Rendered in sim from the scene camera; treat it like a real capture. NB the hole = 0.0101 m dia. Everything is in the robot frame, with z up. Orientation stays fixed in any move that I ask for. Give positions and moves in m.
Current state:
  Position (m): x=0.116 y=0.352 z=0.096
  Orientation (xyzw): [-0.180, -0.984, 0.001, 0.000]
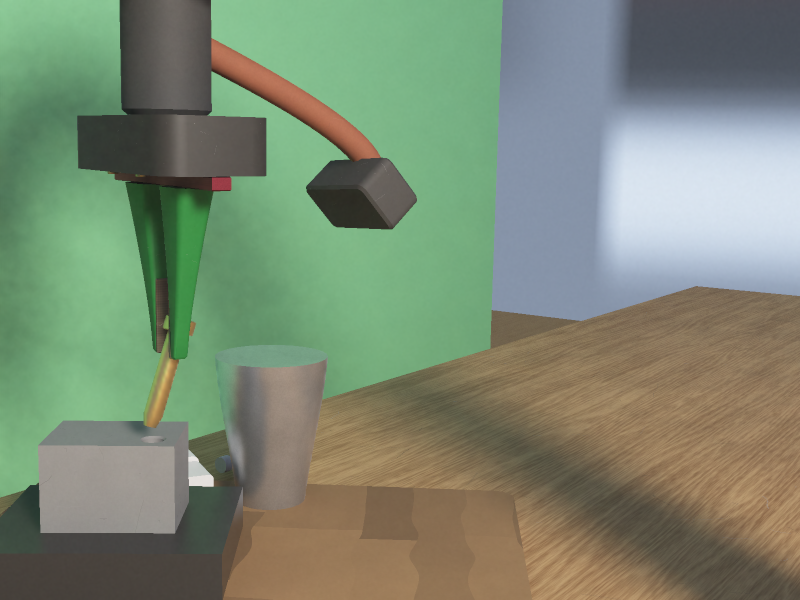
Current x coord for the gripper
0.116
